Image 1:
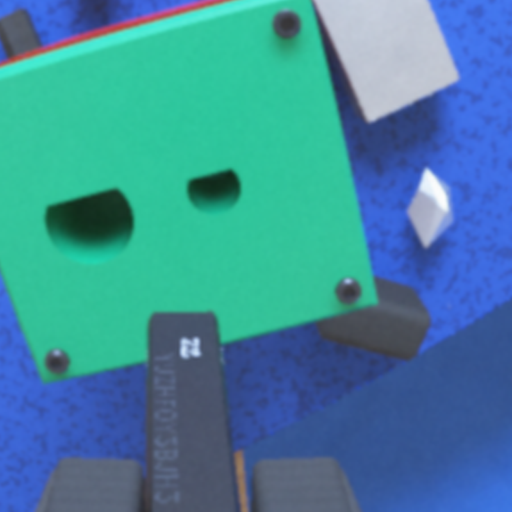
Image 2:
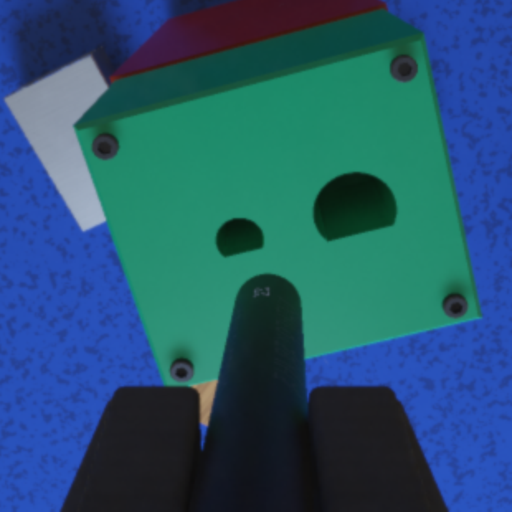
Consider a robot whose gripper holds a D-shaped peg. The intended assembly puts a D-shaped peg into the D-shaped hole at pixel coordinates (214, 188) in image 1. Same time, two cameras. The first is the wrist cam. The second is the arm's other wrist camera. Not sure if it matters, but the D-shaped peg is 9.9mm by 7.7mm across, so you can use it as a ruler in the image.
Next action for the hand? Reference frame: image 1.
Swing the D-shaped peg's tail end 2.6° left and 10.8° toward the camera, pivoting on its tip. Turn it 15.1° counterclockwise, as seen from its tail end. Move the D-shaped peg 5 mm right and 9 mm toward the camera. Then guide it straight in.
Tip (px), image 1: (183, 328)
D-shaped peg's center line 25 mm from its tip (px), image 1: (190, 463)
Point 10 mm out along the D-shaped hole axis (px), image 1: (215, 204)
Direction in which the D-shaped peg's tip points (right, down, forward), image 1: [-0.05, -0.43, 0.90]
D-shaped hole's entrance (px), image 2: (239, 240)
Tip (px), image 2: (268, 306)
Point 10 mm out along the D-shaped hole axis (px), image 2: (238, 262)
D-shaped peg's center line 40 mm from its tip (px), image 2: (255, 466)
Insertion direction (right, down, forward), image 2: [0.00, -0.26, 0.97]
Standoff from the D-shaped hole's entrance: 41 mm
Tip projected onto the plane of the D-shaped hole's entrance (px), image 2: (264, 201)
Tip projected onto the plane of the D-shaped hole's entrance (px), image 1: (187, 233)
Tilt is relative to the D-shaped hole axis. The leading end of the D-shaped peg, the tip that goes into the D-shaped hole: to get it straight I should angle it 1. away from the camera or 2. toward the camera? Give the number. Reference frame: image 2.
2
